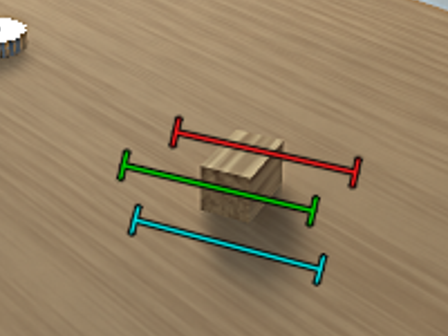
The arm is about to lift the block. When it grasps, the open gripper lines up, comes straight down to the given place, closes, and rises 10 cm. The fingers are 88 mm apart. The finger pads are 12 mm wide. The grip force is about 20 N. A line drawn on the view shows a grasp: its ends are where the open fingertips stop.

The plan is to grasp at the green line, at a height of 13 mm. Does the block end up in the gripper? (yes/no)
yes
